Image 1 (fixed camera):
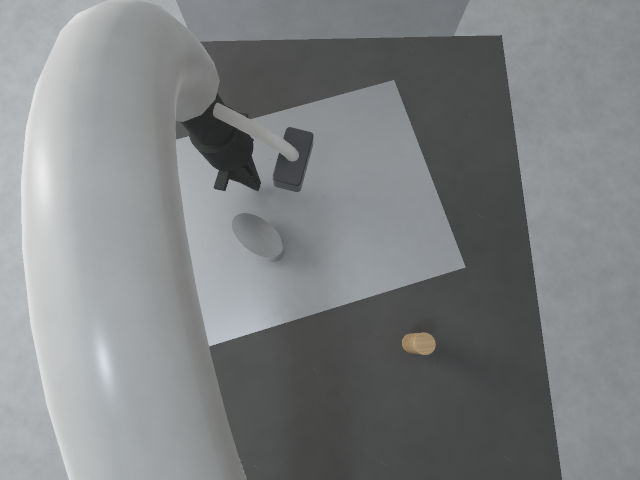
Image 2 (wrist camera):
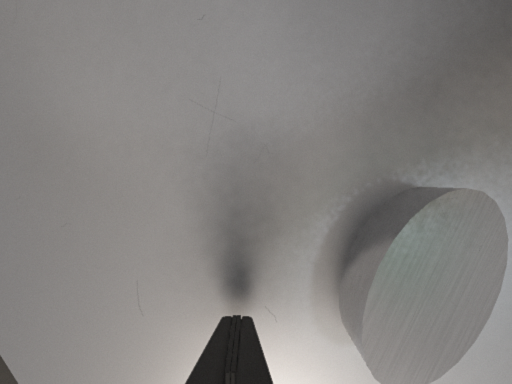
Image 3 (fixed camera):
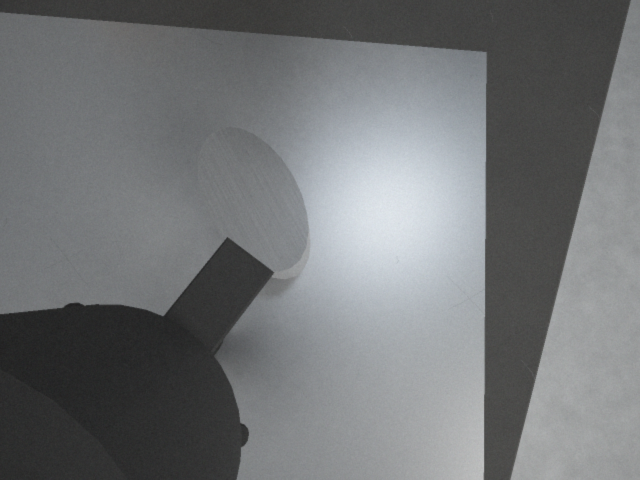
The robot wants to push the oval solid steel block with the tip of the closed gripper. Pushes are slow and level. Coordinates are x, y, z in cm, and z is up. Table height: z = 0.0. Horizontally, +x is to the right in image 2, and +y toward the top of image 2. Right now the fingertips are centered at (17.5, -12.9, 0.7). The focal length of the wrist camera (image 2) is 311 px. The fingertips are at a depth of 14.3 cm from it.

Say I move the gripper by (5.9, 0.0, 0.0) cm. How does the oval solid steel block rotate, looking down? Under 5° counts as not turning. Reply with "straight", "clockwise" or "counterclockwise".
counterclockwise
